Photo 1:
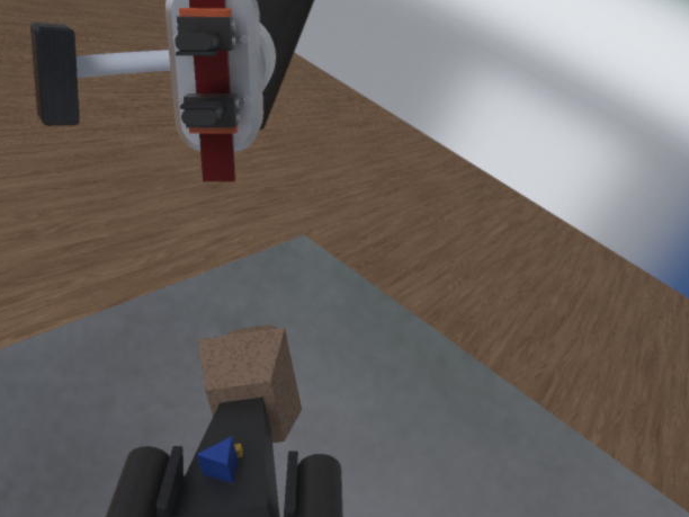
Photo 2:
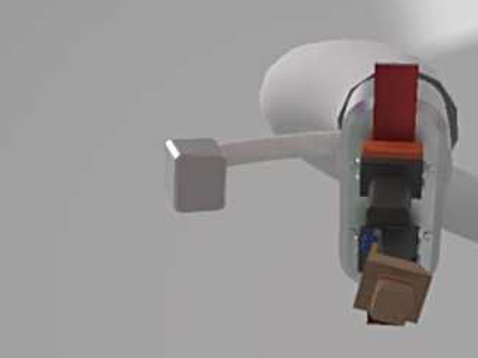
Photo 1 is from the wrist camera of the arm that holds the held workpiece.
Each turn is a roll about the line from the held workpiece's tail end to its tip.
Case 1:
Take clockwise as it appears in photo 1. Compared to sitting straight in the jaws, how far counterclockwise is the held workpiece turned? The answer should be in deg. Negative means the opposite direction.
+13

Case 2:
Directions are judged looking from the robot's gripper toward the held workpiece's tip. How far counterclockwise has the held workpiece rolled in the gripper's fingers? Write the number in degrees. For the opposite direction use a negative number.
+13

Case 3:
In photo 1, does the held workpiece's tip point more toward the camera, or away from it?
Away

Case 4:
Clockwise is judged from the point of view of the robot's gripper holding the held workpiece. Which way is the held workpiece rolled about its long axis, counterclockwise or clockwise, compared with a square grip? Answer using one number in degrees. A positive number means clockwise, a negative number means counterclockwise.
-13

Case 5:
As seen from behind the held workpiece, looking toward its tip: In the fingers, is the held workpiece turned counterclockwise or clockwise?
Counterclockwise
